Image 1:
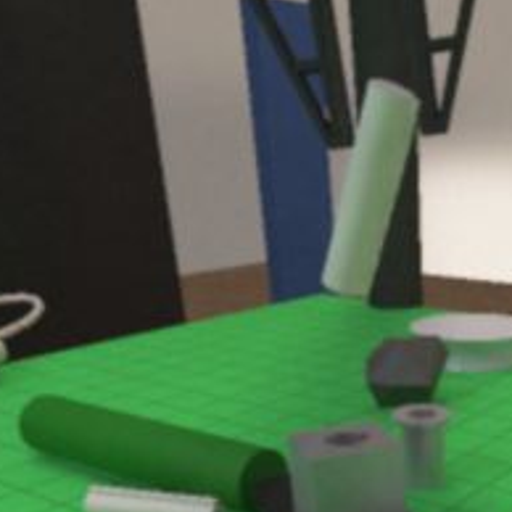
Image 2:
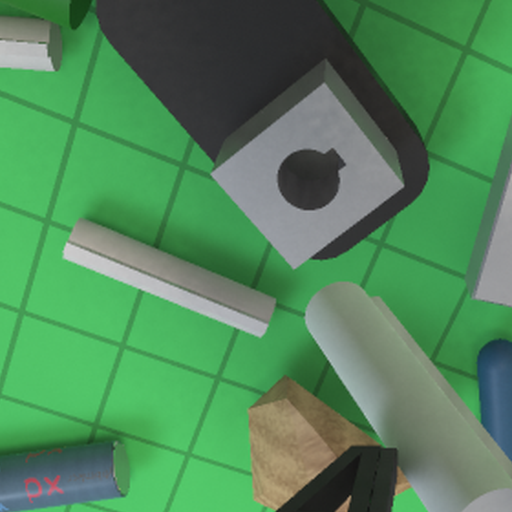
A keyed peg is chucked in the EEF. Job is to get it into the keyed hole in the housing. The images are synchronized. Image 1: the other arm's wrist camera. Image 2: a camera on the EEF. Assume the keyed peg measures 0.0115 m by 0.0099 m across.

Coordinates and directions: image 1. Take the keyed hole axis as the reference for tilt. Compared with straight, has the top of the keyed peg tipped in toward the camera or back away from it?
It has tipped 16 degrees in toward the camera.
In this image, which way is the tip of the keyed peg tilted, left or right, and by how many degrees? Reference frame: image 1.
Left, 17 degrees
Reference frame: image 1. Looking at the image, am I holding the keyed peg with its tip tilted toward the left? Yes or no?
Yes
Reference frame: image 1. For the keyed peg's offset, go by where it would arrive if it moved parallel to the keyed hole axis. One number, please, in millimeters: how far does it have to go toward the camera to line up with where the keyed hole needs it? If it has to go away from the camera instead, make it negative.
-8.5 mm
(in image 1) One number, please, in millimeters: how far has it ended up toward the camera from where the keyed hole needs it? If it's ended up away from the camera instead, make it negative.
+8.5 mm
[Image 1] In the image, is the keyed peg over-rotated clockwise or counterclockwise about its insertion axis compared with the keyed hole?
clockwise
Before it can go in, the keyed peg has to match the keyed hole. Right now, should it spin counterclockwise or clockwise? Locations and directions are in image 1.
counterclockwise
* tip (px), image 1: (342, 285)
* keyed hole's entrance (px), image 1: (344, 439)
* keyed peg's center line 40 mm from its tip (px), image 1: (384, 119)
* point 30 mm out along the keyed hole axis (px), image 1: (336, 332)
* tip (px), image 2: (337, 311)
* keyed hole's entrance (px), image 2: (308, 180)
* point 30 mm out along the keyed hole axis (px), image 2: (304, 233)
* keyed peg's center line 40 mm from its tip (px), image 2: (462, 486)
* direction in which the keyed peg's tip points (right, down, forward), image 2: [-0.44, -0.56, 0.70]
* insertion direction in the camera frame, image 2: [-0.10, -0.46, 0.88]
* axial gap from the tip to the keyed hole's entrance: 43.5 mm
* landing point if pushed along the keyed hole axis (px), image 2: (336, 219)
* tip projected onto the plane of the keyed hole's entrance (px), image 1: (353, 449)
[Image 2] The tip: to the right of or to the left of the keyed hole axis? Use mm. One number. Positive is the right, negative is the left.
5.3
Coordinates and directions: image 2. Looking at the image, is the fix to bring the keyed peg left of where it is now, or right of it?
The fix is to bring it left.
